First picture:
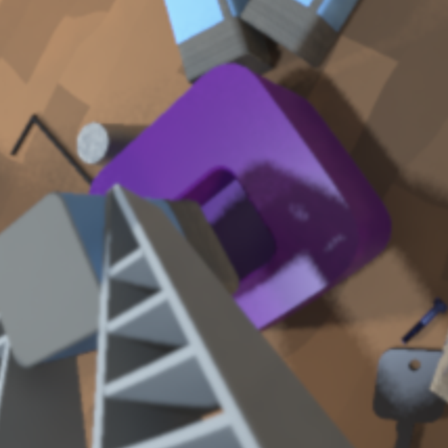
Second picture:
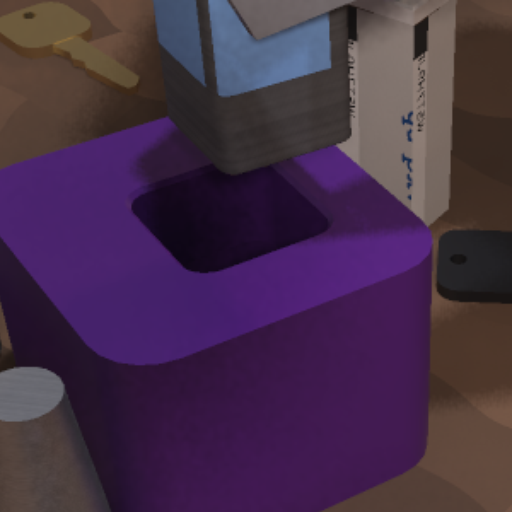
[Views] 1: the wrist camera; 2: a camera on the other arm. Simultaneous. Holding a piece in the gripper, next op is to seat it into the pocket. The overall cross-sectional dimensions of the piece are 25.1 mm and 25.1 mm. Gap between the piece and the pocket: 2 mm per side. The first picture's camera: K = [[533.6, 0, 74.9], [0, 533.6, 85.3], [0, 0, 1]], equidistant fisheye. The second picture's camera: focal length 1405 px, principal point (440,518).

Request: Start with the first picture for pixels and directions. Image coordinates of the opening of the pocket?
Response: (210,236)
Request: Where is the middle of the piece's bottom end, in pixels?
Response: (179,266)
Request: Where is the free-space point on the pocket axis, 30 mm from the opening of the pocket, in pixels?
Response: (145,242)
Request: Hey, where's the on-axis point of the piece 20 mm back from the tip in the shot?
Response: (130,273)
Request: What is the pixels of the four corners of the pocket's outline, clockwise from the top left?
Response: (149,221), (223,161), (280,252), (196,309)
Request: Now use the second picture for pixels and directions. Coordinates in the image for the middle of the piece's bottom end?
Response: (259,126)
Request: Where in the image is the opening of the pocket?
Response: (229,210)
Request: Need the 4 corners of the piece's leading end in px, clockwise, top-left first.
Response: (166,114), (287,80), (354,138), (228,177)
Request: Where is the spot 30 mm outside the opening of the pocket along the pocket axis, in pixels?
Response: (214,57)
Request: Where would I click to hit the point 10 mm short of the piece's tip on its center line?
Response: (254,73)
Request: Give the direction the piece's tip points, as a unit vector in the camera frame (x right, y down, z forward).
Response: [-0.01, 0.71, 0.71]
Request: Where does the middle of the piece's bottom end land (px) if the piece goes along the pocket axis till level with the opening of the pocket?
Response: (265,208)
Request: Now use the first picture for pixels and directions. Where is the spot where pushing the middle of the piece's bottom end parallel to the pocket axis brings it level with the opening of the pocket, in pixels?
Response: (212,261)
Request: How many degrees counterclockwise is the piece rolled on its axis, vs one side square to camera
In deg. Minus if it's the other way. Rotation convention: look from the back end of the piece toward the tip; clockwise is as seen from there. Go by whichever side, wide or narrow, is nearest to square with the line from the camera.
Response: +21.5
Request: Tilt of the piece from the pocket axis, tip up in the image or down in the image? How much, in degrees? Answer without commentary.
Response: 0.5° down
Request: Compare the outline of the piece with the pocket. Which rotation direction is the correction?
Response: Counterclockwise
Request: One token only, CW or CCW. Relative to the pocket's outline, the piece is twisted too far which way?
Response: CW
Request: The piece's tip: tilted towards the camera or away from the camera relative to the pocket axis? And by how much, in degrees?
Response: 1.1° away
